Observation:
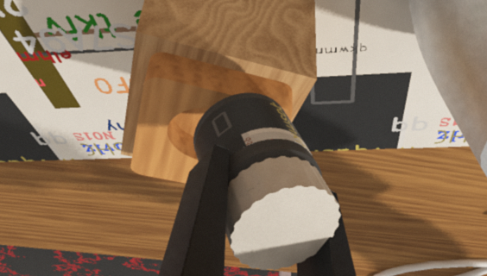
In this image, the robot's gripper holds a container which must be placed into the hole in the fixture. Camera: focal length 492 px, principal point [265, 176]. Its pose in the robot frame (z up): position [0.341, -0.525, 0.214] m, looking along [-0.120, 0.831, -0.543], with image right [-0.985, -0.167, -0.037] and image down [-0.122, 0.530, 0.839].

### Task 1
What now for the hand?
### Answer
Swing the container's tail end 17 degrees to the left and 19 degrees away from the viewer, pivoting on its leading end. Shift the container 9.0 mm to the left and 15.4 mm away from the viewer. Then push it straight in.
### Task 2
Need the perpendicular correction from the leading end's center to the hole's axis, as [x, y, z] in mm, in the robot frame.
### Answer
[8.4, 15.8, 0.0]
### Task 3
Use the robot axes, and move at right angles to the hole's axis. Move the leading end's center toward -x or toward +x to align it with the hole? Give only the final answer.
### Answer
+x
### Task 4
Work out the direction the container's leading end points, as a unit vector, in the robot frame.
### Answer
[0.28, 0.33, -0.90]
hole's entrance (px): [212, 137]
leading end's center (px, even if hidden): [240, 132]
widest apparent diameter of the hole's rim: 91 px
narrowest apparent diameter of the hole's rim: 54 px
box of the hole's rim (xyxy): [167, 107, 257, 162]
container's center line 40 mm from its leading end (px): [279, 216]
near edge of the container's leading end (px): [240, 95]
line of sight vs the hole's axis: 53 degrees
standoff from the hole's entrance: 8.5 mm
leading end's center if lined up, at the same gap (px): [210, 156]
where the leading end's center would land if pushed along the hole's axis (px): [241, 112]
